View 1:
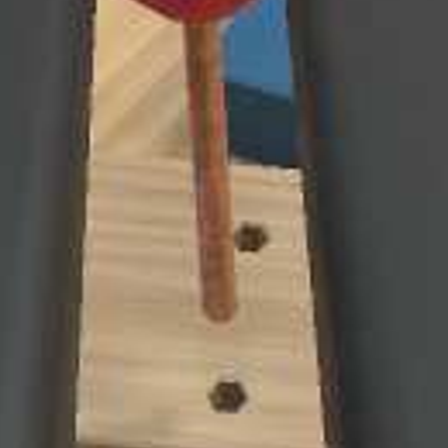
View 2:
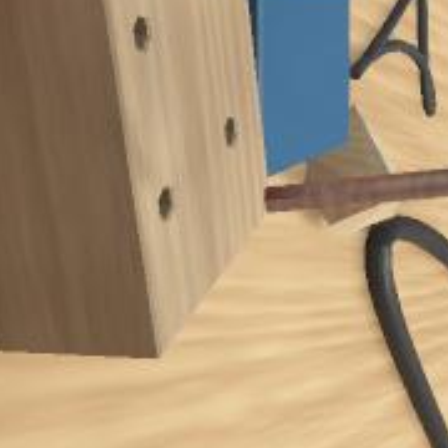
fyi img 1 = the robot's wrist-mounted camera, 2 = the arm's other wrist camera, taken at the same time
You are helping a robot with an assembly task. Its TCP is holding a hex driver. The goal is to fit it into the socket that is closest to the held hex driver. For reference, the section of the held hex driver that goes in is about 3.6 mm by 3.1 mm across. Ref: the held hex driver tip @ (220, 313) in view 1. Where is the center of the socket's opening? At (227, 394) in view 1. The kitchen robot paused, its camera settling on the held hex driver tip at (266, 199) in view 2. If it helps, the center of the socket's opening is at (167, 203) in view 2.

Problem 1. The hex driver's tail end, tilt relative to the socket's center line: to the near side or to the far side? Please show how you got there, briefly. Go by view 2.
If it were straight, the hex driver would be seen about 71° from end-on
It's seen about 79° from end-on
Its tail end leans 79 - 71 = 8° to the far side, so its tip points to the near side
=> far side
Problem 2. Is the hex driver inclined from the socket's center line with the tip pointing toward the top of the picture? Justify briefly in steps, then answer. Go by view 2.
Tip at (266, 199)
10 mm back along its center line: (349, 192)
If it were straight, that would be at (346, 203)
The difference has a component of 11.4 px toward the top of the picture
At about 8.11 px/mm, that's 11.4 / 8.11 = 1.4 mm
Its tail end leans asin(1.4 / 10) = 8° that way, so its tip points toward the bottom of the picture
=> no
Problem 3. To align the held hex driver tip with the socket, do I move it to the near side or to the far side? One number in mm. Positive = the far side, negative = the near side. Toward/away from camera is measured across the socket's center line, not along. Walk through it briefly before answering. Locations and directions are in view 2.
View 2: tip at (266, 199), socket at (167, 203)
View 1: tip at (220, 313), socket at (227, 394)
Let g be the gap along the axis, d the offset away from view 2's camera, and s the offset downward in view 2
s ≈ -0.9 mm
In view 2 it looks 11.5 mm out along the axis: 0.92 g + 0.39 d = 11.5
In view 1 it looks -0.5 mm across the axis (right is positive): 0.59 d + 0.81 s = -0.5
Solving: g = 12.3 mm, d = 0.4 mm
=> -0.4
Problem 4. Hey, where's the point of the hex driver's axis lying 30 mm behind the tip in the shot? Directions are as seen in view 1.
(203, 68)
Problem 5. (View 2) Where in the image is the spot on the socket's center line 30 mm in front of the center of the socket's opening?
(407, 213)
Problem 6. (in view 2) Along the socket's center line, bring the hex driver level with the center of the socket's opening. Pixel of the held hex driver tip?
(169, 195)
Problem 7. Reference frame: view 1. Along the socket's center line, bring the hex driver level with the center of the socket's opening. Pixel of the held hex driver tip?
(222, 387)
